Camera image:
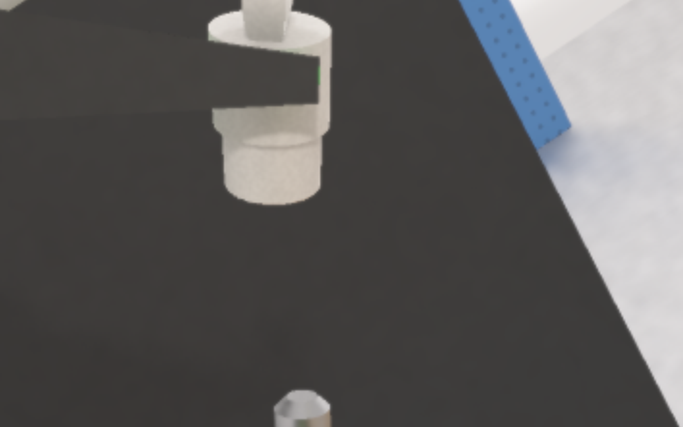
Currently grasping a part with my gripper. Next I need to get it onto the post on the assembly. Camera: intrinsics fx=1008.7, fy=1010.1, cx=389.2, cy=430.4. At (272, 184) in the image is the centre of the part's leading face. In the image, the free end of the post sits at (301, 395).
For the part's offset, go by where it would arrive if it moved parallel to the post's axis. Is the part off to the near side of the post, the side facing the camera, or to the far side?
far
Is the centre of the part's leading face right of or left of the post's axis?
Left
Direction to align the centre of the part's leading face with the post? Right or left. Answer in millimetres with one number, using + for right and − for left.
3
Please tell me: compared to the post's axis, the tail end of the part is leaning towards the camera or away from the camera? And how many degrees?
15° towards
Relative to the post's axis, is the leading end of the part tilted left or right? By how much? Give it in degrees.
2° left
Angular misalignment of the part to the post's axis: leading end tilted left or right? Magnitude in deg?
2° left
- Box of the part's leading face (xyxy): [225, 163, 320, 205]
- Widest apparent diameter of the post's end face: 31 px
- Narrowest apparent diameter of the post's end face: 12 px
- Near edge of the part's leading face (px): (273, 205)
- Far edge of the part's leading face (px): (272, 163)
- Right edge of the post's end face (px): (316, 395)
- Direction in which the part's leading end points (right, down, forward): [-0.05, 0.77, 0.63]
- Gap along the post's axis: 25 mm
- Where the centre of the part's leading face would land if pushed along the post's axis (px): (280, 340)
